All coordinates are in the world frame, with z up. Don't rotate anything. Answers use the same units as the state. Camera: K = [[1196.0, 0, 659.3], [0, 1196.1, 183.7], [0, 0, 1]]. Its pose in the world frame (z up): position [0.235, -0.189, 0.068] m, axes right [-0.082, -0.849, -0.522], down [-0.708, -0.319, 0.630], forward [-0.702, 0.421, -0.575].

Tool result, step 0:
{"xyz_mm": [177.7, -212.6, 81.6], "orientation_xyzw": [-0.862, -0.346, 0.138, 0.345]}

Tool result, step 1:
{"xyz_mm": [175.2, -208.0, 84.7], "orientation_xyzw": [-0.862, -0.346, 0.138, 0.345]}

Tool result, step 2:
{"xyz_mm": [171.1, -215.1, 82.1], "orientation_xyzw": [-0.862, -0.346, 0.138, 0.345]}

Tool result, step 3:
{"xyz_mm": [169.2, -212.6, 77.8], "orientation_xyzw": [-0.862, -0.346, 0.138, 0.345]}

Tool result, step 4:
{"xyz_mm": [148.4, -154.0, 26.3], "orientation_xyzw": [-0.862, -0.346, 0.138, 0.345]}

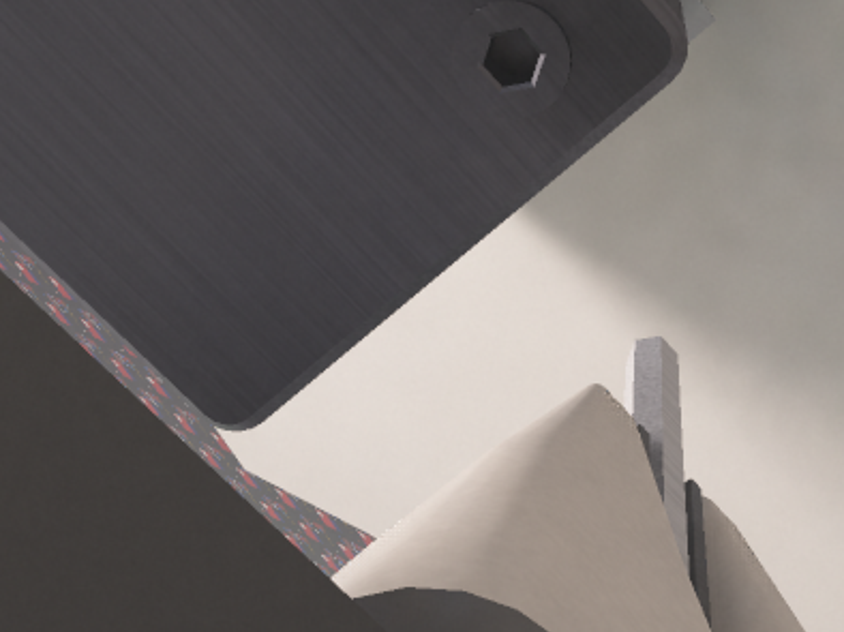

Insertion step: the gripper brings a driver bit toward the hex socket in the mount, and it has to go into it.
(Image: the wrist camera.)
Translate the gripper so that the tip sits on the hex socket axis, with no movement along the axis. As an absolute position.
[175.5, -136.7, 20.4]
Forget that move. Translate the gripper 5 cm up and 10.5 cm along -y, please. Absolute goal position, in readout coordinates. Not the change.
[148.4, -259.0, 76.3]
